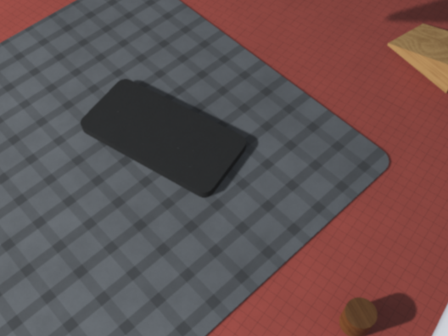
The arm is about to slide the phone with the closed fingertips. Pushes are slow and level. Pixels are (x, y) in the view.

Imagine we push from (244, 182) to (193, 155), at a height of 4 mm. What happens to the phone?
It slides along with almost no turn.
